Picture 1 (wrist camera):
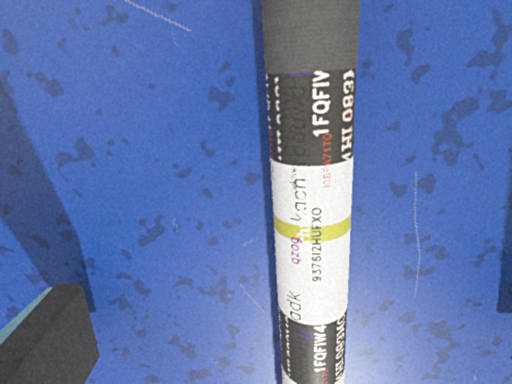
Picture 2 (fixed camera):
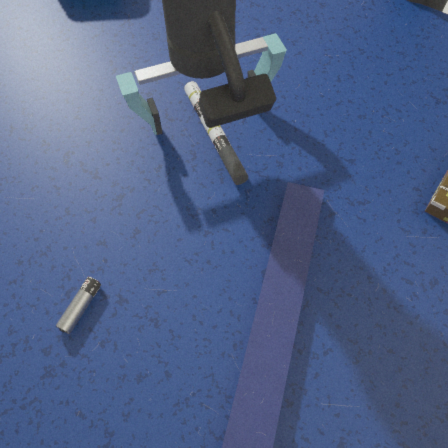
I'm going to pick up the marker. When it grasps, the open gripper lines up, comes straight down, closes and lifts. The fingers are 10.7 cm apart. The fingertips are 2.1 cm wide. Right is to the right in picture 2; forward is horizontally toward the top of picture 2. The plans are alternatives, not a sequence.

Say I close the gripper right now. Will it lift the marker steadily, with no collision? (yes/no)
yes

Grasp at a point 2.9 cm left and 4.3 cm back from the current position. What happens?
It's held firmly, and lifts cleanly.

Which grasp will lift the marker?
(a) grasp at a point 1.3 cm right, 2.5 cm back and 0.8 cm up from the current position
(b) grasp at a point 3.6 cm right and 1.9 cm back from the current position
(b)

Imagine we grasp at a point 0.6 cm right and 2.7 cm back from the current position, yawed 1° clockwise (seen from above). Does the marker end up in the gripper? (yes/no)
yes

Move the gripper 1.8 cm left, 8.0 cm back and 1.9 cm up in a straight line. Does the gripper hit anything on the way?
No

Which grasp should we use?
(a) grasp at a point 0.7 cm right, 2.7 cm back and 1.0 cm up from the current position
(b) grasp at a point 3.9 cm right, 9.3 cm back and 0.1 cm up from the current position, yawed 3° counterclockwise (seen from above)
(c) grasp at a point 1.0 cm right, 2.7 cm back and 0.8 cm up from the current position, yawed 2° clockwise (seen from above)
(b)
